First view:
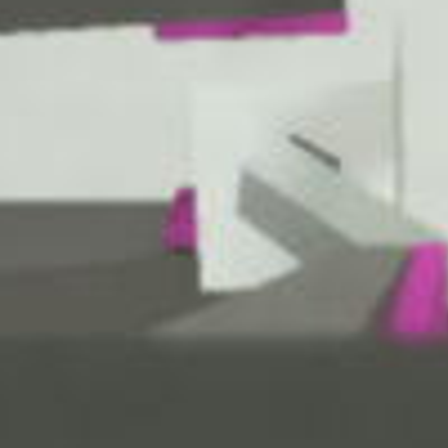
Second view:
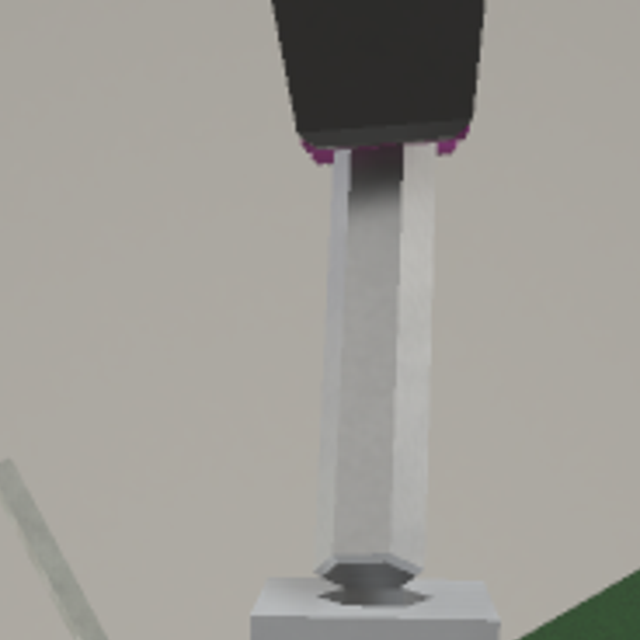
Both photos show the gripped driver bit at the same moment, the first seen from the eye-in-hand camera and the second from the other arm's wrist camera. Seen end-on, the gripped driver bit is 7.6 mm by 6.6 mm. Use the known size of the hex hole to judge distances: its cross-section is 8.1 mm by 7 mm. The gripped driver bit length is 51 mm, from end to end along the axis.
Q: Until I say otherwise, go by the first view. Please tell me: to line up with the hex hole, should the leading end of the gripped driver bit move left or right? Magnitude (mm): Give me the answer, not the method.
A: right, 1.3 mm
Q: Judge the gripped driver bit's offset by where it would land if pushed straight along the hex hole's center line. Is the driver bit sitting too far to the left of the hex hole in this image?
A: Yes
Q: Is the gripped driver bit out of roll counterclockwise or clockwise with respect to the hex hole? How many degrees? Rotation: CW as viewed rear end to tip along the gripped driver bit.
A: clockwise, 9 degrees
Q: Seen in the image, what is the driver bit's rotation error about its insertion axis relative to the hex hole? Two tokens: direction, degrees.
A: clockwise 9
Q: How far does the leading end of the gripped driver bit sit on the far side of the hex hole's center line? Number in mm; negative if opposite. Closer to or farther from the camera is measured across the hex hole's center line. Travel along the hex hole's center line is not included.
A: -0.1
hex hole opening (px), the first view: [295, 186]
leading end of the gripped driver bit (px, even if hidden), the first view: [276, 186]
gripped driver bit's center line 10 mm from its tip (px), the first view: [333, 225]
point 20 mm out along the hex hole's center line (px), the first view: [269, 279]
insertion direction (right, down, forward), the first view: [0.00, -0.22, 0.98]
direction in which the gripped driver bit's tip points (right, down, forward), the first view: [-0.47, -0.20, 0.86]
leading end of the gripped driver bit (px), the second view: [368, 576]
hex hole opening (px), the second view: [374, 596]
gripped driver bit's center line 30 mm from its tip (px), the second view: [383, 186]
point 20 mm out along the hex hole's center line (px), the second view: [381, 294]
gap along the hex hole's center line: 1.6 mm
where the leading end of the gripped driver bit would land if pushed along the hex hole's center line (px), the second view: [368, 599]
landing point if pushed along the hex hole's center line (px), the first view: [278, 180]
